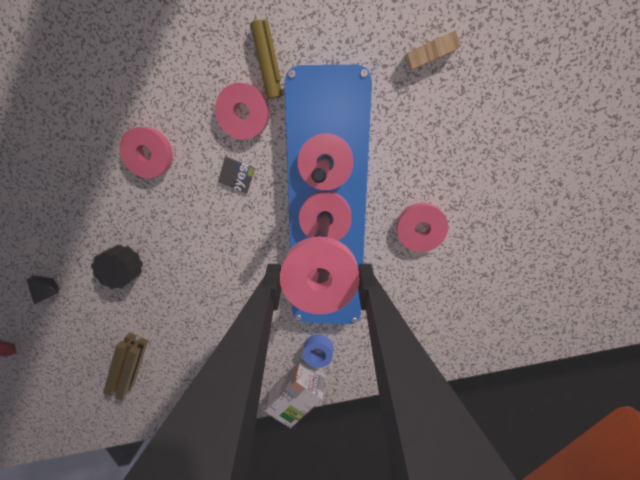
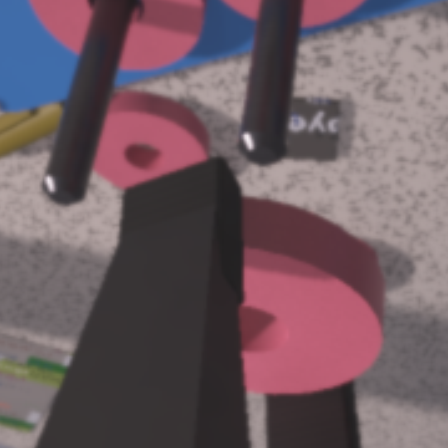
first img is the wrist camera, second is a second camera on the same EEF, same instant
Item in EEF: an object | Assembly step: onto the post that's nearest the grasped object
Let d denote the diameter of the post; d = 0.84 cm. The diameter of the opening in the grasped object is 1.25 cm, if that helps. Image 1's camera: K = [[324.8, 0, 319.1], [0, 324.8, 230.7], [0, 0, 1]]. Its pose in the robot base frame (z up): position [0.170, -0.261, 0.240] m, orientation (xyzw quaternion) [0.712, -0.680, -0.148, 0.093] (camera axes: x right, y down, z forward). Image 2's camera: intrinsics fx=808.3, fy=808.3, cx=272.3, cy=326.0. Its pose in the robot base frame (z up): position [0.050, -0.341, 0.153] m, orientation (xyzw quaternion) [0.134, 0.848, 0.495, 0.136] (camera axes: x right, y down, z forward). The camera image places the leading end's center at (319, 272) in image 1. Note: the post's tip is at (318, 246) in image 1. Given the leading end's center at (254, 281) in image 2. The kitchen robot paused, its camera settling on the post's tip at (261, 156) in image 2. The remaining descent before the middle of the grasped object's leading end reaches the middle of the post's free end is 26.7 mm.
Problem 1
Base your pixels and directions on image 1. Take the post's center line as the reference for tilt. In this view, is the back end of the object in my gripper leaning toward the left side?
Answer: No

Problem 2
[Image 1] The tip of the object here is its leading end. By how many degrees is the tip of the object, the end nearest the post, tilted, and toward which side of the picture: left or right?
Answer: 4° to the left

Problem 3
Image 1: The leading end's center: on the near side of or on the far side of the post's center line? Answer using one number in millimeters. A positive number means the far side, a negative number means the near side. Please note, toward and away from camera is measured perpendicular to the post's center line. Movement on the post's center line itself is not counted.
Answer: 2.6

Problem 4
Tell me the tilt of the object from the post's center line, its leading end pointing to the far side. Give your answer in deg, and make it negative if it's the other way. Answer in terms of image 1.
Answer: 2

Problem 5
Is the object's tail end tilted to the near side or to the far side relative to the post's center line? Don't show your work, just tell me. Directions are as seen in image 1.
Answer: near side
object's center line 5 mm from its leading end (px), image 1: (319, 276)
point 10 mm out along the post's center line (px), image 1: (317, 253)
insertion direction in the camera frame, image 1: [0.08, -0.33, 0.94]
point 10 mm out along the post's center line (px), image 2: (254, 205)
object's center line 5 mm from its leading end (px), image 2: (248, 310)
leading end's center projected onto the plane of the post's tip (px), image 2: (272, 141)
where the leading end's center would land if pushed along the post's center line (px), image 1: (323, 251)

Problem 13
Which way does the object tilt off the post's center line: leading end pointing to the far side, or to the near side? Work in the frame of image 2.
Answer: far side
